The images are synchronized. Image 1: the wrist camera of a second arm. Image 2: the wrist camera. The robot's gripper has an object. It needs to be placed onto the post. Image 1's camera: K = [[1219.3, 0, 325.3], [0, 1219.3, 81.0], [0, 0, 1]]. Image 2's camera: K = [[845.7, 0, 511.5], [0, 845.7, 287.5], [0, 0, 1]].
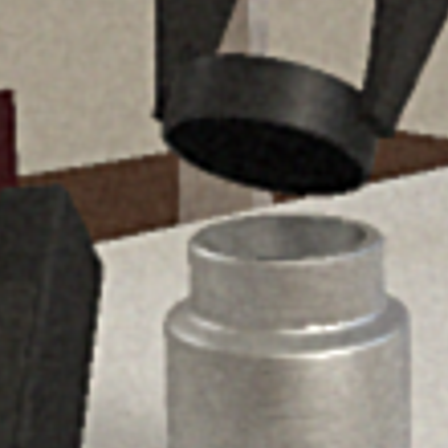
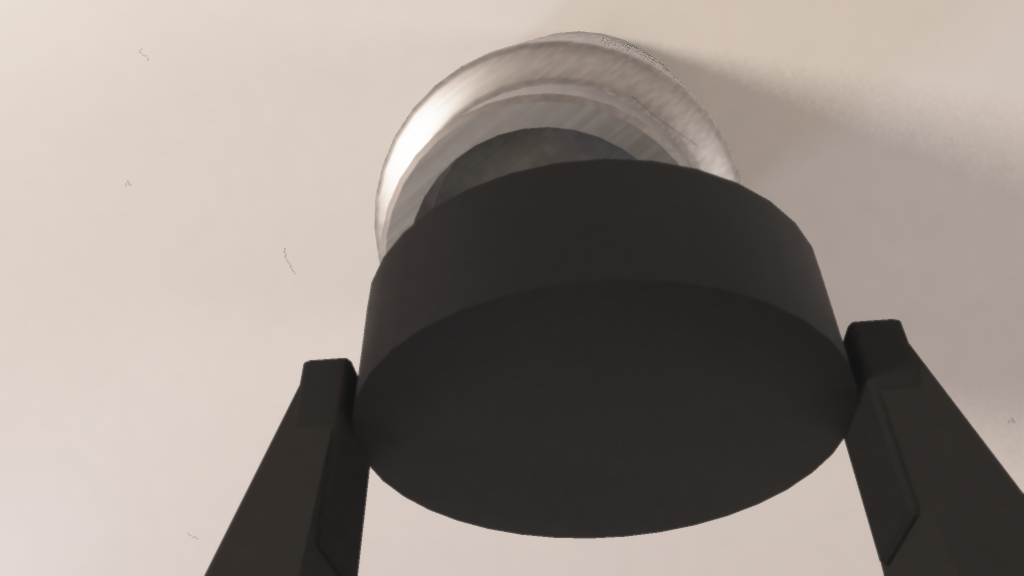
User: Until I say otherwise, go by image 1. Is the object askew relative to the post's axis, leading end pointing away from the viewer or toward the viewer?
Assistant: Toward
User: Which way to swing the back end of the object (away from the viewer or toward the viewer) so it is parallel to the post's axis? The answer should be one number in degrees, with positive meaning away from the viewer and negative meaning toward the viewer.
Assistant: -31
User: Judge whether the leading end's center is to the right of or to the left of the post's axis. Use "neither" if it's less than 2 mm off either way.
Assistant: Left
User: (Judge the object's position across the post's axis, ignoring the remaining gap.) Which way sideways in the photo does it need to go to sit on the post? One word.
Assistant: right
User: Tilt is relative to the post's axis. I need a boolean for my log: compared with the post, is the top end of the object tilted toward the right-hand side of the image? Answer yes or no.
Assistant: yes
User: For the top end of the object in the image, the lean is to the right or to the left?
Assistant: right
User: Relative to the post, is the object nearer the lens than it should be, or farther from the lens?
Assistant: Farther
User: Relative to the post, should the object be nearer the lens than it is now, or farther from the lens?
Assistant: Nearer
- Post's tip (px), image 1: (286, 235)
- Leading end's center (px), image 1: (265, 158)
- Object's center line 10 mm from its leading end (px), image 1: (272, 125)
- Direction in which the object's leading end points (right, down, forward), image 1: [-0.19, 0.90, -0.40]
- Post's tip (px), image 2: (546, 268)
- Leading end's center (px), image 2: (591, 324)
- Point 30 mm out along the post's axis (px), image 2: (527, 336)
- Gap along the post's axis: 20.8 mm
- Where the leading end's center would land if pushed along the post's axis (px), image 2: (594, 279)
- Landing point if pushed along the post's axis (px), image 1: (266, 230)
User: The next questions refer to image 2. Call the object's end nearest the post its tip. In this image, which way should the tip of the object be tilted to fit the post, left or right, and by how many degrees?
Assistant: Right, 10 degrees
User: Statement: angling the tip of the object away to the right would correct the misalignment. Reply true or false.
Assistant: true
